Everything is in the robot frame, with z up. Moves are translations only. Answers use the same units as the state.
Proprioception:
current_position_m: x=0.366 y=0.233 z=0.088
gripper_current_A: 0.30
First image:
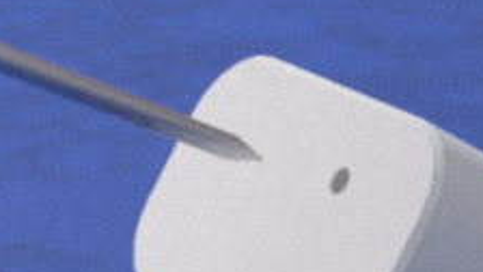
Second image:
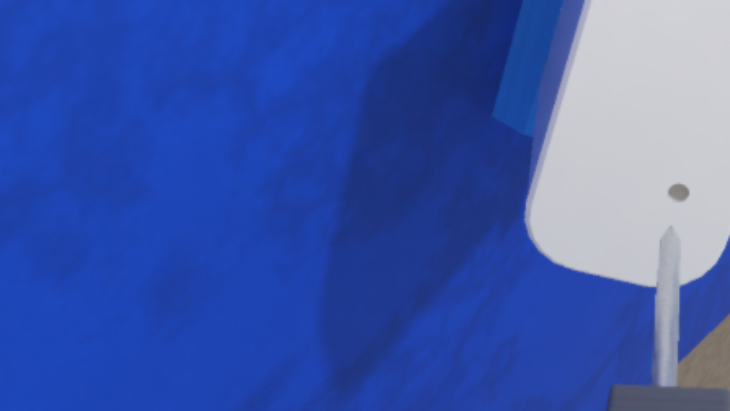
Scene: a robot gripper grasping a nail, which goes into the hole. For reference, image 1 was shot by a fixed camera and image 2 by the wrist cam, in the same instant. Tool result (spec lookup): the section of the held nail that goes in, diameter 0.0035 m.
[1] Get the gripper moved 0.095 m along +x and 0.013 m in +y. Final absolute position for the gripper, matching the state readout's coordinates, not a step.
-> x=0.461 y=0.246 z=0.088

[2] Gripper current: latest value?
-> 0.30 A
